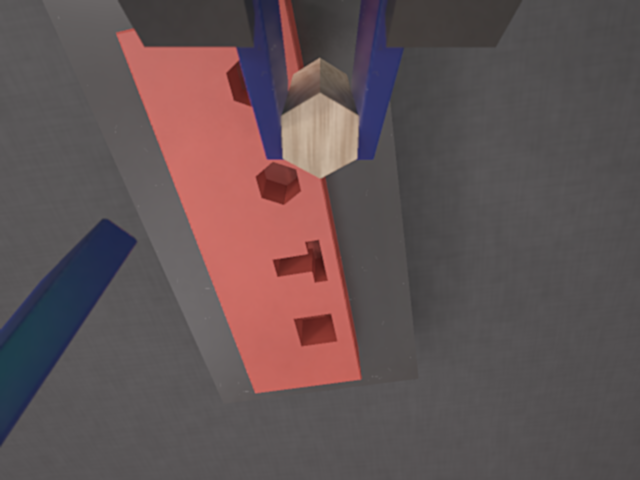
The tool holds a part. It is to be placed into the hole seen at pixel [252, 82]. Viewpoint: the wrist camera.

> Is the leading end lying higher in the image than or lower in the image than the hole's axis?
Higher
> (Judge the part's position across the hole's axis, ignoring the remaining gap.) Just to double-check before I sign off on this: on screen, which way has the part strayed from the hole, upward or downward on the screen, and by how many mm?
Upward, 1 mm
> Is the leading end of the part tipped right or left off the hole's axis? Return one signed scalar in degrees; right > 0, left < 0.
0
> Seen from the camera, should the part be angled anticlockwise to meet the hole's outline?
Yes
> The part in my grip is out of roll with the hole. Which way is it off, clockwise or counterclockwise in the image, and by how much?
Clockwise, by 11°.
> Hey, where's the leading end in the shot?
(320, 90)
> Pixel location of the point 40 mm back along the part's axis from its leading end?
(320, 126)
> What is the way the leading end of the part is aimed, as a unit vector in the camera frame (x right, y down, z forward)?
[0.00, -0.51, 0.86]
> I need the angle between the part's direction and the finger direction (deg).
45 degrees
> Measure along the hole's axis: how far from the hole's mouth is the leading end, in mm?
Unclear from nearly end-on: roughly 11 to 28 mm. A look from the side would help.
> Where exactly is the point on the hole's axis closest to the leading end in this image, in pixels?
(244, 94)
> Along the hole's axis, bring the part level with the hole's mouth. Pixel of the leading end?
(319, 78)
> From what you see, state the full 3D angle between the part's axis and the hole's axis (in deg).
0 degrees
